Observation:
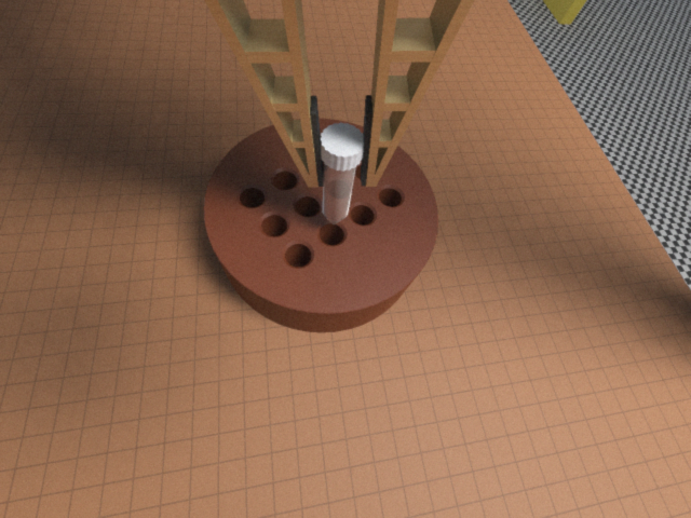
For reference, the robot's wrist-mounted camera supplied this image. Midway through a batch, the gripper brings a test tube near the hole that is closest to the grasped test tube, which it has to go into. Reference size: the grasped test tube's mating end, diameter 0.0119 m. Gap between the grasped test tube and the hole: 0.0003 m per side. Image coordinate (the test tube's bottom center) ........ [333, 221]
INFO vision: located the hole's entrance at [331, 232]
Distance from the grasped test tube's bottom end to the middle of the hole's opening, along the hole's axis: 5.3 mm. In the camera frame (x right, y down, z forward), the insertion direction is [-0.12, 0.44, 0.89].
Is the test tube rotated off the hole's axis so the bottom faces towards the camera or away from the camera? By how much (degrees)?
2° away

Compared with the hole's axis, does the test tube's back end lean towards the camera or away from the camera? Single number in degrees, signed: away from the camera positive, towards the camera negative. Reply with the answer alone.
-2

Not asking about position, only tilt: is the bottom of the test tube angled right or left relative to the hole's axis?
Right

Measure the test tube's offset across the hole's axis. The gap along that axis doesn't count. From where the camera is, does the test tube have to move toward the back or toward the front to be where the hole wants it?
front
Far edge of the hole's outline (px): [333, 222]
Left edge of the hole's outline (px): [319, 230]
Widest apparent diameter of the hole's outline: 25 px
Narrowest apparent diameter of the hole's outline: 22 px
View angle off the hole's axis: 31°
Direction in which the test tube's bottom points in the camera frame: [-0.09, 0.41, 0.91]
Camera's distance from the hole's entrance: 16.3 cm
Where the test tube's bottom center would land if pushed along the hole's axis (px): [332, 227]
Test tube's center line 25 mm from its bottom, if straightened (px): [339, 189]
